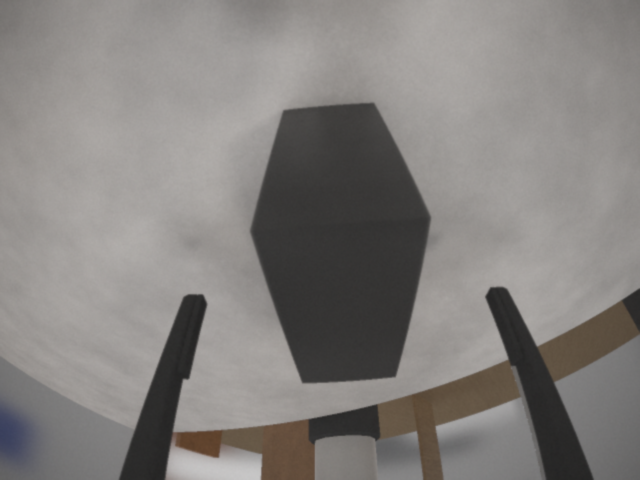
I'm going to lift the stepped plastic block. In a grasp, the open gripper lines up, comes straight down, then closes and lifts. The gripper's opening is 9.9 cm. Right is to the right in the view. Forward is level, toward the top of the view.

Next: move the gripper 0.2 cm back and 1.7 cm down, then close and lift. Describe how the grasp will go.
It's held firmly, and lifts cleanly.
